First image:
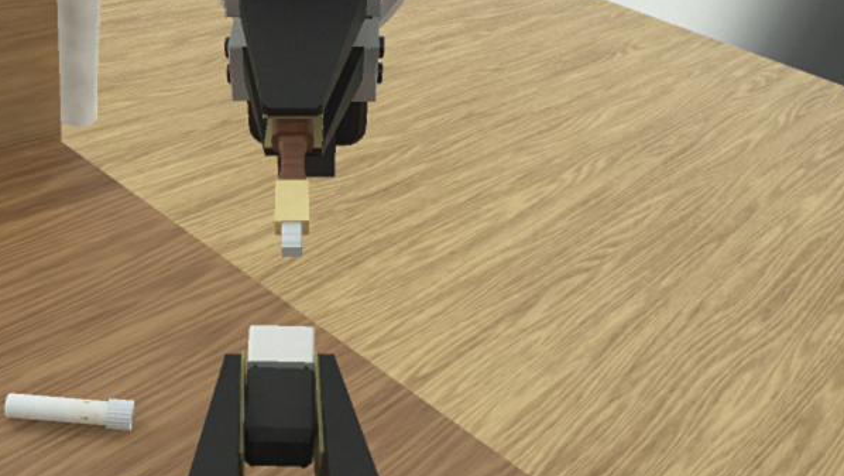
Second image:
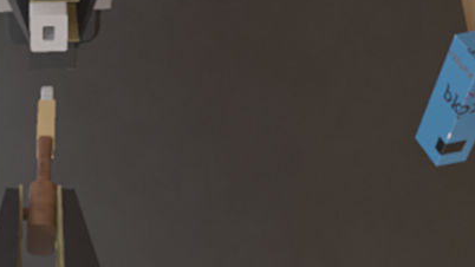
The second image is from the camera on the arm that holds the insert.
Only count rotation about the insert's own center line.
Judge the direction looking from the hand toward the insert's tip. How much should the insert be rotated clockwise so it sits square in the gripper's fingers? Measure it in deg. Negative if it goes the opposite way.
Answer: 0
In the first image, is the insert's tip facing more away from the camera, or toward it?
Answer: toward
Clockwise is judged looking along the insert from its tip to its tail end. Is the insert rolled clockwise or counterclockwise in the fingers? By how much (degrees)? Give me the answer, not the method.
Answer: 0°
